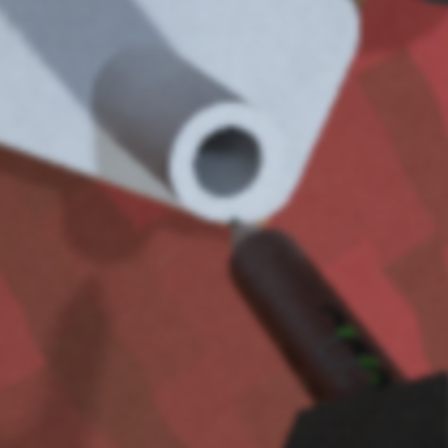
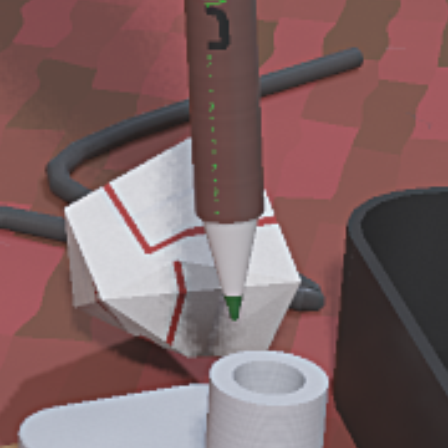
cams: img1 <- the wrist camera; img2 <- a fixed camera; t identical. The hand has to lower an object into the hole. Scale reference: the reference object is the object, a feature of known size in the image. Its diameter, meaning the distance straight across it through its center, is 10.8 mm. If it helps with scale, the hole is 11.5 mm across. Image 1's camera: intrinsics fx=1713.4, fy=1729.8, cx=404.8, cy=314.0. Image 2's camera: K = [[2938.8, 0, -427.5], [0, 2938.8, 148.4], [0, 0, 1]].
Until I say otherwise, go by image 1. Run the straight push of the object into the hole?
Not yet. Tilt the object's back end 7 degrees to the right, pivoting on its leading end. Shift the object 3.8 mm to the right and 5.1 mm toward the top of the picture. Then slide it straight in.
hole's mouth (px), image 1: [228, 162]
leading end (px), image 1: [232, 220]
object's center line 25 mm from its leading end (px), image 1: [278, 282]
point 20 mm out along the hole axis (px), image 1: [278, 201]
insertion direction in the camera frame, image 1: [-0.45, -0.35, 0.82]
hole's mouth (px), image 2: [268, 377]
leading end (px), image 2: [234, 319]
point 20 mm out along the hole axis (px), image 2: [277, 265]
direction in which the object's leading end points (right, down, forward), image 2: [0.12, 0.94, 0.33]
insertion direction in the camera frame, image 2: [0.03, 0.91, 0.41]
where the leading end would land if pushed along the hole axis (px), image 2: [230, 380]
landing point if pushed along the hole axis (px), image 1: [206, 197]

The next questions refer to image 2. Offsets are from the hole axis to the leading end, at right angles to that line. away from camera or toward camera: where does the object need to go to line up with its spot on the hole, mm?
away from camera, 2.3 mm
